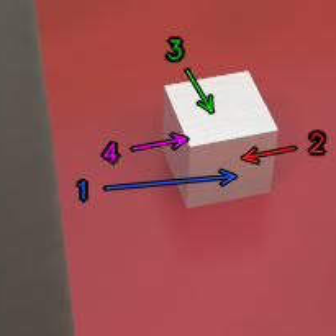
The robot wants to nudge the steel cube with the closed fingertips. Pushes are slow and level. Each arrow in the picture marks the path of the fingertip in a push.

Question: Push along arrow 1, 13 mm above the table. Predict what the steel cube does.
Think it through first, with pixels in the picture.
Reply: The push goes from (105, 188) to (234, 176).
In the picture, it goes mostly right.
The center of mass is at (217, 139). Projected to the push's height, it's at (216, 155).
The push's line passes below the center of mass.
Pushing right, below the center of mass, turns it counterclockwise.
Answer: It slides, and turns counterclockwise by about 50° (seen from above).
